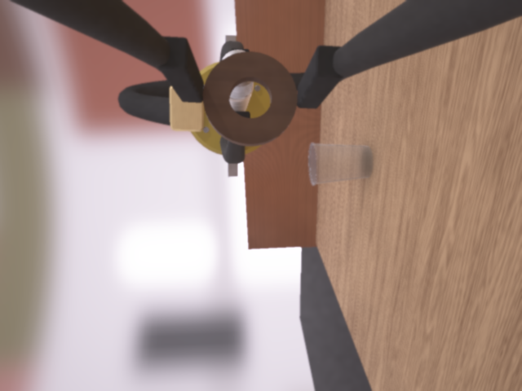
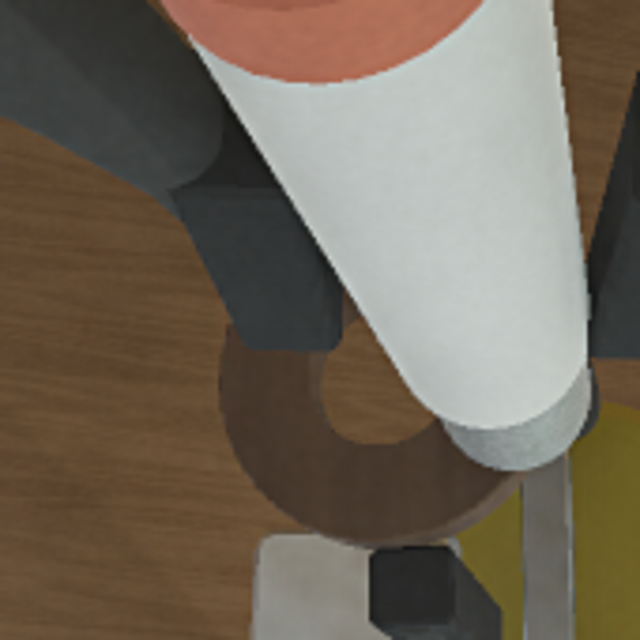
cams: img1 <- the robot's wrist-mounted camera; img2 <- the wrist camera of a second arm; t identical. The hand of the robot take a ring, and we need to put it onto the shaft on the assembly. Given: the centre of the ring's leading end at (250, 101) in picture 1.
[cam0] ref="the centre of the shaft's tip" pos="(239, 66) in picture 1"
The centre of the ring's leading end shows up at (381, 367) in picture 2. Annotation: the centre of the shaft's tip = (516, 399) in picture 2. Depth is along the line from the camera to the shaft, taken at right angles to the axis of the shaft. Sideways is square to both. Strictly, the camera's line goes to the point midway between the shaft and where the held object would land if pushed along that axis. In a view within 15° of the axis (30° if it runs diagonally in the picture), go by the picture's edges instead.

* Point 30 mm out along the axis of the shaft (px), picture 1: (244, 31)
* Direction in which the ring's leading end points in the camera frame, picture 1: [-0.06, 0.06, 1.00]
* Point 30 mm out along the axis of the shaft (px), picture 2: (539, 463)
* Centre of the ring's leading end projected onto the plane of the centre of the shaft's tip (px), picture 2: (377, 361)
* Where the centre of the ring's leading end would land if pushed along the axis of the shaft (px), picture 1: (249, 102)
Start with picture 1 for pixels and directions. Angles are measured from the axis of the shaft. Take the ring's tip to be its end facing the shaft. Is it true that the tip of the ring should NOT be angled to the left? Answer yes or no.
no
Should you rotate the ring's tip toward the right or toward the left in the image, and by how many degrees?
Toward the left, 4°
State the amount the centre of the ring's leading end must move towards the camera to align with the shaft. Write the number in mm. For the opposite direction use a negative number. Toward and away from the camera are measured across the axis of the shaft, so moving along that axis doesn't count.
-12.1
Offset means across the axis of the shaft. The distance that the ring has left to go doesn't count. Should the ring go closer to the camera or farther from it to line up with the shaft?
Farther
